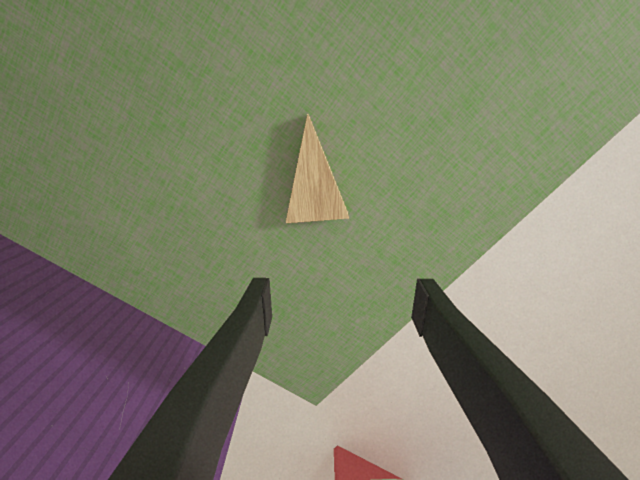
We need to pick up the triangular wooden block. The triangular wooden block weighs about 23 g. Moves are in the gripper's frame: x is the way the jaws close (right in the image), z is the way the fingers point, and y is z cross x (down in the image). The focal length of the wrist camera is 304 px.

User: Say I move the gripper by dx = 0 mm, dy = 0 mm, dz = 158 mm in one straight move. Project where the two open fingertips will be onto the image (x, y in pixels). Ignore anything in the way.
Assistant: [296, 203] and [368, 203]

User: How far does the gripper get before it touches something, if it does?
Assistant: About 124 mm

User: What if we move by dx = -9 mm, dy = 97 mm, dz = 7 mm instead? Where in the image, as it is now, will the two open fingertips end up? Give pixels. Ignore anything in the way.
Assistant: [267, 419] and [376, 420]

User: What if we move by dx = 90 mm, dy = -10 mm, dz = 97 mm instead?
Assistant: [407, 214] and [498, 215]

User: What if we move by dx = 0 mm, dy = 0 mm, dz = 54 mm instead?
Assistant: [283, 250] and [390, 250]

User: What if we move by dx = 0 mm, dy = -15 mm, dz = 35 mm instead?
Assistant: [278, 240] and [400, 241]

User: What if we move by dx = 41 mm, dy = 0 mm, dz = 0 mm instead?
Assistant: [356, 298] and [499, 298]

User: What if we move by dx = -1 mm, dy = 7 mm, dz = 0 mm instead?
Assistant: [270, 310] and [410, 311]

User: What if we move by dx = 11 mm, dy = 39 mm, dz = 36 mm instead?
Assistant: [301, 317] and [408, 317]

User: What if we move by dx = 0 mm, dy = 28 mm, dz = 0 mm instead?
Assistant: [274, 342] and [407, 343]
